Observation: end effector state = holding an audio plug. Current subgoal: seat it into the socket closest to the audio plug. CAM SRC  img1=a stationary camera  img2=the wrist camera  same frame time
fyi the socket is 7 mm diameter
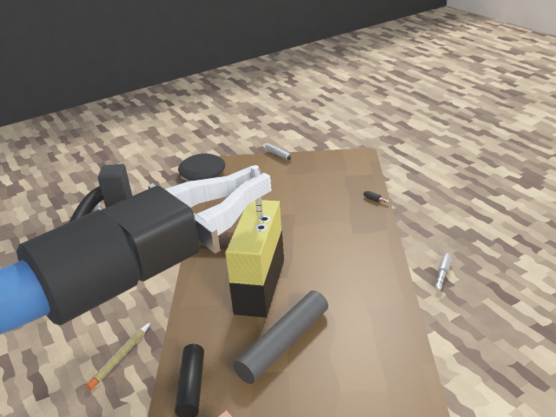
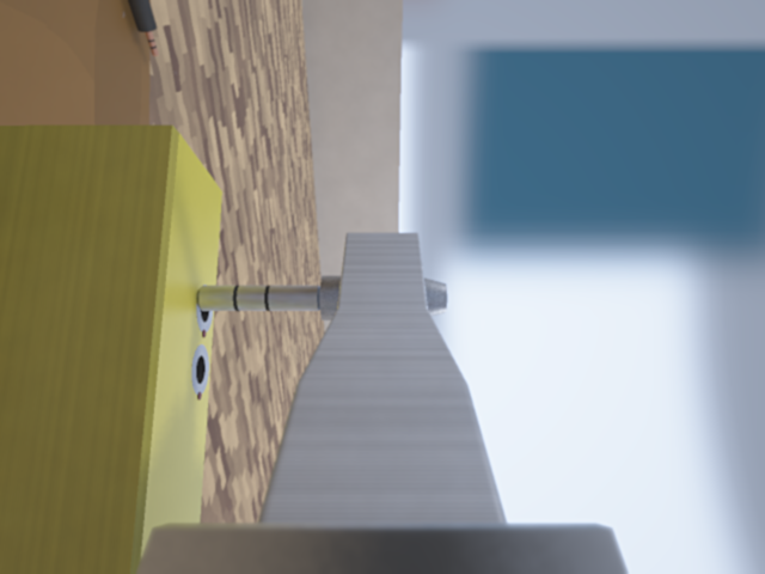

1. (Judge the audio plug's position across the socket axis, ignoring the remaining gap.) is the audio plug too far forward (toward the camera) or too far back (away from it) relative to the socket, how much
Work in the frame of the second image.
too far forward, 4 mm
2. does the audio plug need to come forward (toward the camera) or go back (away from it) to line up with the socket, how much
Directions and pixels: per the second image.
back, 4 mm
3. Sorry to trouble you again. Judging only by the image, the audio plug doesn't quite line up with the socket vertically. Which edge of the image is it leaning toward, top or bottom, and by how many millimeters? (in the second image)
Top, 3 mm
